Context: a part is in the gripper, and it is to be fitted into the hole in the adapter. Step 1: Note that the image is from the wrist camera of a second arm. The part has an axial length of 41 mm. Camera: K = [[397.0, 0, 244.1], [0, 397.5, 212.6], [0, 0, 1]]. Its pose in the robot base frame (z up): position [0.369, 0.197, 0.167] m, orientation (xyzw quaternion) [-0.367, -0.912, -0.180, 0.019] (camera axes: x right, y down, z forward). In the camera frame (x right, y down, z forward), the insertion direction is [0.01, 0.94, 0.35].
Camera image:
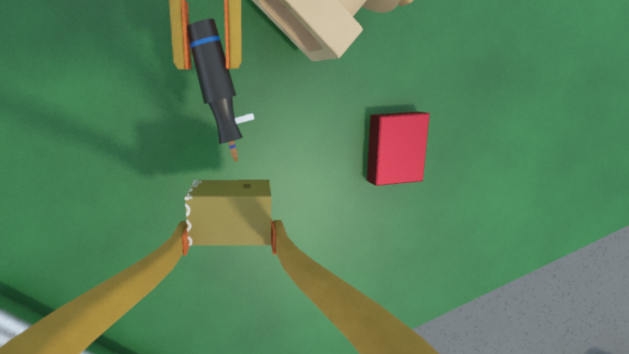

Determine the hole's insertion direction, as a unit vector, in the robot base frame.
[0.66, 0.75, -0.03]
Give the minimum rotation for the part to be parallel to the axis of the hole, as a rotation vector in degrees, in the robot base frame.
[-4, 3, -13]
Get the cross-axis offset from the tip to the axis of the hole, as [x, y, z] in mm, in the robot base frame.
[-2.3, 2.0, 0.4]
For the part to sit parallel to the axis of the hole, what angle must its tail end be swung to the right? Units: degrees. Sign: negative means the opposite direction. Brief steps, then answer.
Tip at (236, 161)
30 mm back along its center line: (210, 62)
If it were straight, that would be at (234, 59)
The difference has a component of 24.2 px to the left
At about 3.44 px/mm, that's 24.2 / 3.44 = 7.0 mm
Its tail end leans asin(7.0 / 30) = 13° that way, so its tip points to the right
Answer: 13
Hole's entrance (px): (246, 185)
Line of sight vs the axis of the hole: 73 deg
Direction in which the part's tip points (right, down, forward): [0.25, 0.92, 0.29]
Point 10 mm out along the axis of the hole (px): (246, 155)
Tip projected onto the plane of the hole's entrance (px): (237, 186)
